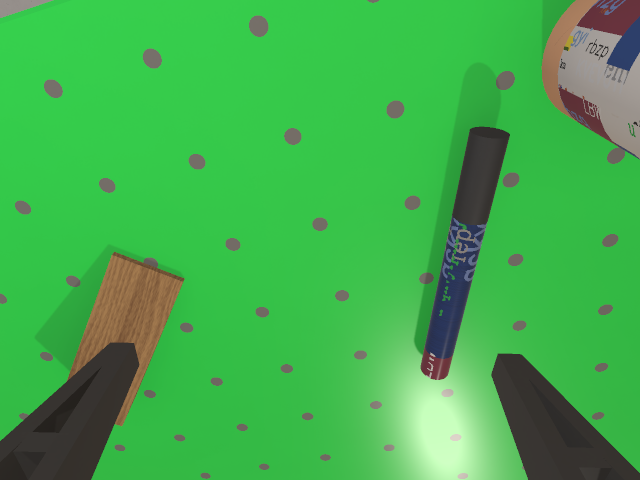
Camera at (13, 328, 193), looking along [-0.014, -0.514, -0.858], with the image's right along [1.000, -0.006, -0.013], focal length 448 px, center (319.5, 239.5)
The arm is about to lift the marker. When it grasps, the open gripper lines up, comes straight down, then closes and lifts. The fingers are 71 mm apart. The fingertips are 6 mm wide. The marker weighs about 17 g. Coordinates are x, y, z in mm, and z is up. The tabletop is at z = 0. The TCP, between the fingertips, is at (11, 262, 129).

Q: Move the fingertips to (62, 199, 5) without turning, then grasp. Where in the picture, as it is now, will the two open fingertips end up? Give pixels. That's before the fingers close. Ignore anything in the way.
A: (353, 265) and (493, 269)

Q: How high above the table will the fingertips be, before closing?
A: 5 mm

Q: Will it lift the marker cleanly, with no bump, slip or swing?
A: Yes.
